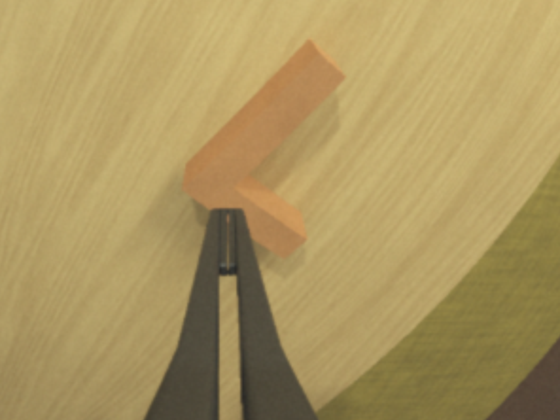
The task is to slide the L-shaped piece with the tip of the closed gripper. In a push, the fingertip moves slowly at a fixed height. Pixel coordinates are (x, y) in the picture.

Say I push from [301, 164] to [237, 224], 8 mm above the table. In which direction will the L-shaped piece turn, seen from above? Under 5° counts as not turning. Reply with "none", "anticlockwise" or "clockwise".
clockwise
